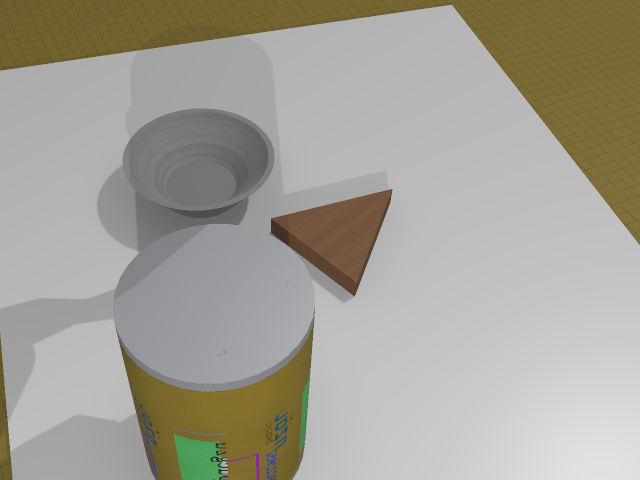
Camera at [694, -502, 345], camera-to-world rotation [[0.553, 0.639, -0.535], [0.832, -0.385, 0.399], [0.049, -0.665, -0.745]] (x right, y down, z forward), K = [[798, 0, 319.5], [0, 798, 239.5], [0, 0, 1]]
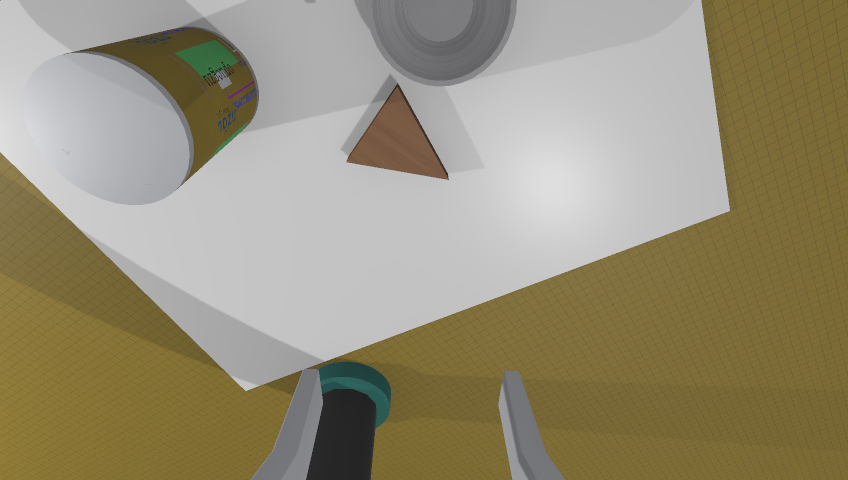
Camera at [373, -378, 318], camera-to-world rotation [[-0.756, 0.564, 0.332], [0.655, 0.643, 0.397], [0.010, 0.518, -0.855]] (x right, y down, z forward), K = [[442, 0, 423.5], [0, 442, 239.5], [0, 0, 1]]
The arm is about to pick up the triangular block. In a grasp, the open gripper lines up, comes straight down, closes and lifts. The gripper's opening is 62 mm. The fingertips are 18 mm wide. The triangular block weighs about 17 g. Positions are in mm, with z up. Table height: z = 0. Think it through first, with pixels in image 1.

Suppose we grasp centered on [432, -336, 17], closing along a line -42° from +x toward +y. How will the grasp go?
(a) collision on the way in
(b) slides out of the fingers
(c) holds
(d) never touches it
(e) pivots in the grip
Open fingertips: [269, 258] and [290, 179]
Their height above the table: 17 mm
Way in: clear.
Between the pads: nothing. They close 5 mm short of it.
Answer: d
